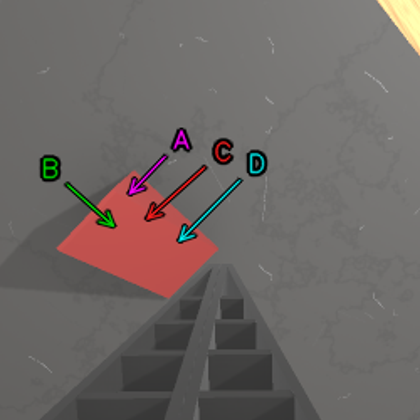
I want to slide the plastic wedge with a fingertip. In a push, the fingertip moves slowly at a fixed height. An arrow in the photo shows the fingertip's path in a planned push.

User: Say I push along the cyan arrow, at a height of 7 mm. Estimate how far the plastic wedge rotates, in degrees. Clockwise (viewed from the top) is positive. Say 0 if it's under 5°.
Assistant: 20
